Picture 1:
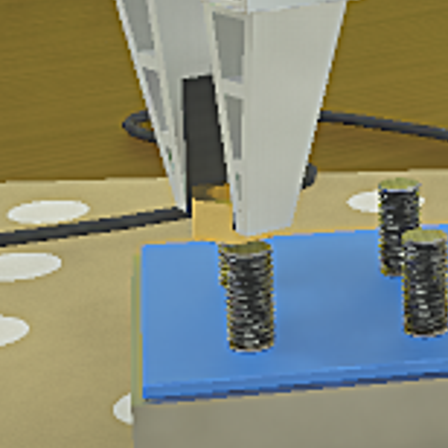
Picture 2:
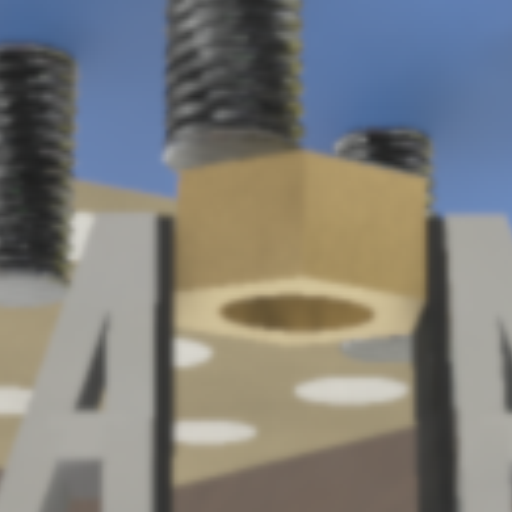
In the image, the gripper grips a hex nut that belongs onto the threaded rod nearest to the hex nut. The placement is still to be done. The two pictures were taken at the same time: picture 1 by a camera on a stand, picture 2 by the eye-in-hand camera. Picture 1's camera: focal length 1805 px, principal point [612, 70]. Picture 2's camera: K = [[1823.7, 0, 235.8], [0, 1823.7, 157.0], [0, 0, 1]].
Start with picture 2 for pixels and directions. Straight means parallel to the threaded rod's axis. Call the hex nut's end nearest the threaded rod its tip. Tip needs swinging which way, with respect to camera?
Away from the camera.
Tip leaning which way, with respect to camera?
Toward the camera.
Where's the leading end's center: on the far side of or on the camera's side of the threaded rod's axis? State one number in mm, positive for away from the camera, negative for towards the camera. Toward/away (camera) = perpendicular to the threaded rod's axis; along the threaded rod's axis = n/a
-1
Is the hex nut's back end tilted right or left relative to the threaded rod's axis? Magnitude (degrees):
1.7 degrees left
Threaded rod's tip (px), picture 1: [247, 247]
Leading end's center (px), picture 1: [232, 232]
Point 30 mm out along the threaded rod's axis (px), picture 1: [242, 104]
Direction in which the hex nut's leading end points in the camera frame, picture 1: [-0.05, 0.97, 0.22]
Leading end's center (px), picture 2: [298, 191]
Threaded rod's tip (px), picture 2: [234, 162]
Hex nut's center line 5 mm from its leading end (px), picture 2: [297, 262]
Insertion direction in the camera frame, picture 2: [0.00, -0.94, 0.35]
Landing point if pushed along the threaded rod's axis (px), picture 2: [298, 158]
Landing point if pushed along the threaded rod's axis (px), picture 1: [232, 243]
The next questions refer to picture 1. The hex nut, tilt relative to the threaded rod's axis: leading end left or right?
Left
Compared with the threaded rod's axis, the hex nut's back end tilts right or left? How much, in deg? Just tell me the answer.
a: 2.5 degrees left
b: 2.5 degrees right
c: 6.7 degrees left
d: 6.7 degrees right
b
